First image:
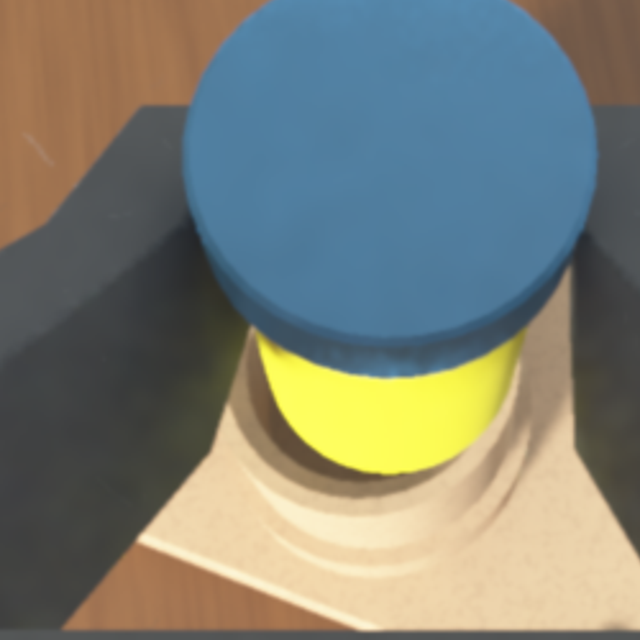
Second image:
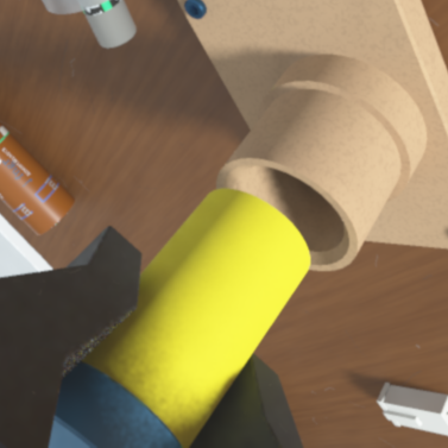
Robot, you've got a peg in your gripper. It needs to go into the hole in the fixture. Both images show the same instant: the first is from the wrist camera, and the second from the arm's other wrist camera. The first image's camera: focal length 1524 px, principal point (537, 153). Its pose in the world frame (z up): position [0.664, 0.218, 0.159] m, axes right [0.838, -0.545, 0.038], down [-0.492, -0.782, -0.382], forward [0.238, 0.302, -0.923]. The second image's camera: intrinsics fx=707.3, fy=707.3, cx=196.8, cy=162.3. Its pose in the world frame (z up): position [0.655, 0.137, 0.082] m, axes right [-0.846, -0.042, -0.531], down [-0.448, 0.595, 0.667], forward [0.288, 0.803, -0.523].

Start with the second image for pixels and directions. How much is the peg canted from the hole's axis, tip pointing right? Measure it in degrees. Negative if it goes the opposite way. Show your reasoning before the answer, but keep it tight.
Tip at (254, 235)
30 mm back along its center line: (164, 354)
If it were straight, that would be at (170, 360)
The difference has a component of 7.8 px left
At about 5.83 px/mm, that's 7.8 / 5.83 = 1.3 mm
Its tail end leans asin(1.3 / 30) = 2° that way, so its tip points right
So: 2

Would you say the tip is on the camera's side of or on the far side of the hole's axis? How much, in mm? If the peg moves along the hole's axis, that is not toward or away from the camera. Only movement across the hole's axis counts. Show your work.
The second image: tip at (254, 235), hole at (283, 217)
The first image: tip at (393, 347), hole at (363, 358)
Let g be the gap along the axis, d the offset away from the second image's camera, and s the offset to the right in the second image
s ≈ -2.8 mm
In the second image it looks 6.1 mm out along the axis: 0.85 g + 0.53 d + 0.01 s = 6.1
In the first image it looks 0.3 mm out along the axis: 0.27 g + 0.96 d - 0.1 s = 0.3
Solving: g = 8.7 mm, d = -2.4 mm
So: Camera's side, 2.4 mm

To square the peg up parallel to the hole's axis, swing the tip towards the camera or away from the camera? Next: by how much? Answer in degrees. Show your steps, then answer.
Tip at (254, 235)
30 mm back along its center line: (164, 354)
If it were straight, that would be at (170, 360)
The difference has a component of 1.1 px towards the camera
At about 1.82 px/mm, that's 1.1 / 1.82 = 0.6 mm
Its tail end leans asin(0.6 / 30) = 1° that way, so its tip points away from the camera
So: Towards, 1 degree
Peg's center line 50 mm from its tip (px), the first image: (392, 153)
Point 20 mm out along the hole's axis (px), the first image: (349, 302)
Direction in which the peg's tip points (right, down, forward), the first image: [-0.09, 0.38, 0.92]
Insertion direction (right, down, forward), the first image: [-0.04, 0.38, 0.92]
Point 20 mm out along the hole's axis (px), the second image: (234, 291)
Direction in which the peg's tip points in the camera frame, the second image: [0.56, -0.63, 0.53]
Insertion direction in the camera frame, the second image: [0.53, -0.67, 0.52]
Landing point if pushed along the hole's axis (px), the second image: (275, 204)
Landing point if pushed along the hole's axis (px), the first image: (397, 370)

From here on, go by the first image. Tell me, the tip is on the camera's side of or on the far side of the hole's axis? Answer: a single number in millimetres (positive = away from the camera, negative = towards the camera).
-2.0

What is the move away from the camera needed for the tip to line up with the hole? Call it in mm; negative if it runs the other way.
2.0
